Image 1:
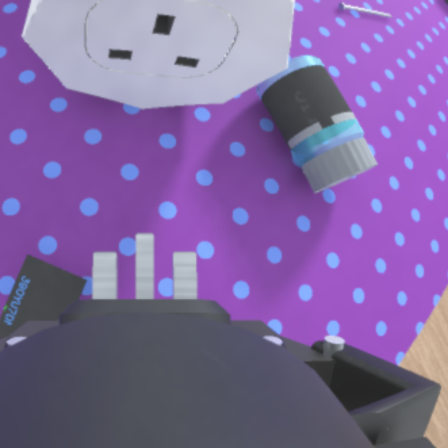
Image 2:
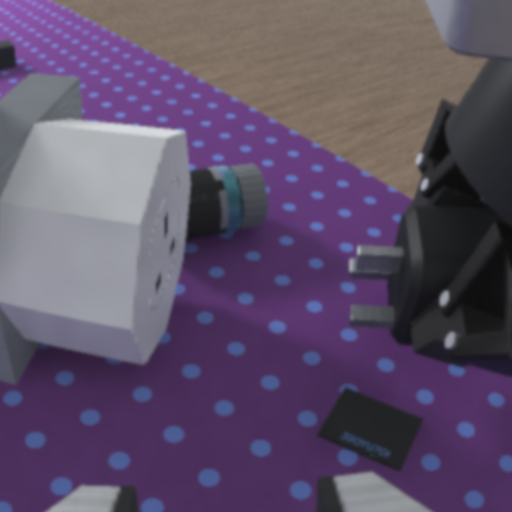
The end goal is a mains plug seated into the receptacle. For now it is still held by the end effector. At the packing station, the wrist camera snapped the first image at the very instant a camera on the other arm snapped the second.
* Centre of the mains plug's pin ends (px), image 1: (144, 244)
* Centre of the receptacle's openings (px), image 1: (159, 40)
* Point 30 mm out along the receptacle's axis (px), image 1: (157, 118)
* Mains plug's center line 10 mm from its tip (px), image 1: (144, 283)
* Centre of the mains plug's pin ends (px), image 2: (353, 273)
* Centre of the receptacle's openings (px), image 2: (165, 242)
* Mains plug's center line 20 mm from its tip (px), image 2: (410, 275)
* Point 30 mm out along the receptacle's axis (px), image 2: (250, 254)
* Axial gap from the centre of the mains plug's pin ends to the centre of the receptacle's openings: 66.3 mm
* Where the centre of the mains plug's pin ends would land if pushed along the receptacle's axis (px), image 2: (164, 248)
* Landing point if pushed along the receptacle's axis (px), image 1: (151, 40)

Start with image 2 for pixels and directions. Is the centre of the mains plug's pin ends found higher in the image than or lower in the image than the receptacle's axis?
Lower

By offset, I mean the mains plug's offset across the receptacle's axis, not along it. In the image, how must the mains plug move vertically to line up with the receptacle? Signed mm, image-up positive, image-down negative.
+2.1 mm

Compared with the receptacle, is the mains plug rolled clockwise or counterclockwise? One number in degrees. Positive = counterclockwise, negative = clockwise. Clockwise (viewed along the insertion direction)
8

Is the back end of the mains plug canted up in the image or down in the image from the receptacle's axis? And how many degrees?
3° up

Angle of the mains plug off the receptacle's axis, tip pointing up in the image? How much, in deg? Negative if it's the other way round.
-3

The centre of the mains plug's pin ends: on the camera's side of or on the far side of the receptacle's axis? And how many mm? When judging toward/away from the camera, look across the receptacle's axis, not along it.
1.3 mm to the camera's side

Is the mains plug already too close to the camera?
Yes

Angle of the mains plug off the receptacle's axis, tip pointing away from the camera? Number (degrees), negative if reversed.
1

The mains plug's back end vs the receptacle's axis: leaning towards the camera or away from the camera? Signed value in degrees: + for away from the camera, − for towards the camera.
-1
